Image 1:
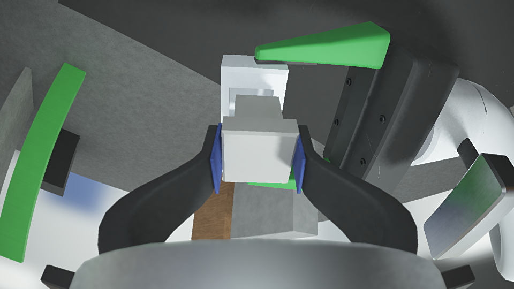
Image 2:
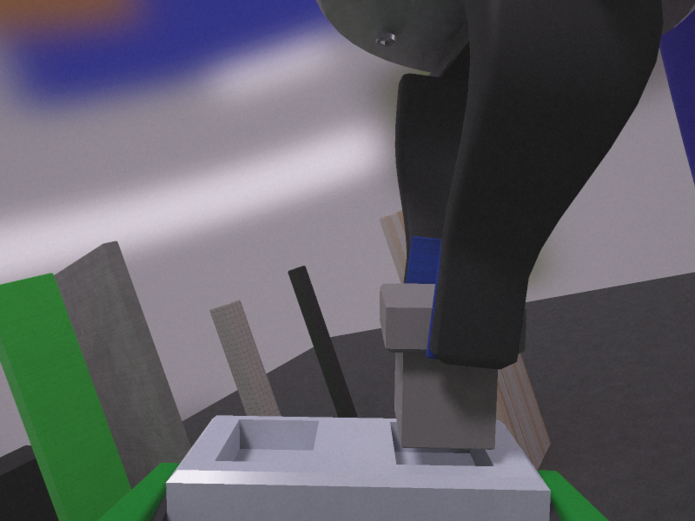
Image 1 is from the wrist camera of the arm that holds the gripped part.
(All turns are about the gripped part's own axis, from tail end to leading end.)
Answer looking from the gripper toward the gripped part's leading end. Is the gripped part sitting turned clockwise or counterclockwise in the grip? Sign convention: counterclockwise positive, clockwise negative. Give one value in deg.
-4
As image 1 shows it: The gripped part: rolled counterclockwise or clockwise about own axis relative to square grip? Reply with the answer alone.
Clockwise
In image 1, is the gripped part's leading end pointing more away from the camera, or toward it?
Away
